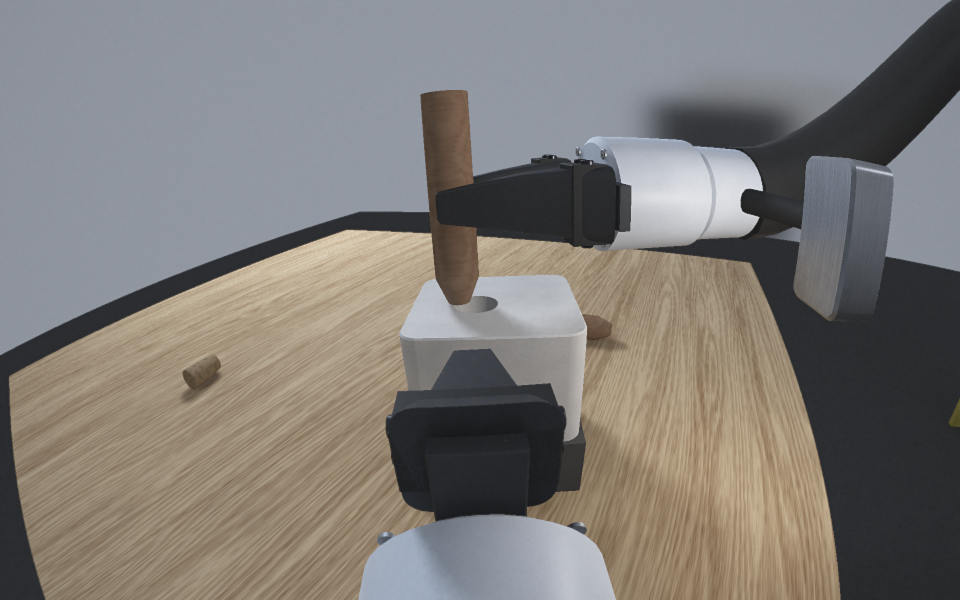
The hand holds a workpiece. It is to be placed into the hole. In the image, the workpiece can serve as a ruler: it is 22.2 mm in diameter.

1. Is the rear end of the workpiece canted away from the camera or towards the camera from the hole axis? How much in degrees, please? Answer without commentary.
0°
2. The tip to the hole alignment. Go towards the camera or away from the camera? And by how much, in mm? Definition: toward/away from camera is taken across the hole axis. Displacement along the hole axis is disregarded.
5.6 mm towards
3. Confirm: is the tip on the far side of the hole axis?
Yes
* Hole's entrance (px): (476, 304)
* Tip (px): (459, 300)
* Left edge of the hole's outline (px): (453, 305)
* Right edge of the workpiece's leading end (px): (470, 300)
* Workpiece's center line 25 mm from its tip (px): (455, 254)
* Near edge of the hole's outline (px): (477, 313)
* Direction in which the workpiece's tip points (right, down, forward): [0.06, 0.93, 0.37]
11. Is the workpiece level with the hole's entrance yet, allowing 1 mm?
Yes
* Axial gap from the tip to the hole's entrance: 0.1 mm
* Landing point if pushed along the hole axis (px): (459, 301)
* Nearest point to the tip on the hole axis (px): (475, 303)
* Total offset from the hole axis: 10.1 mm
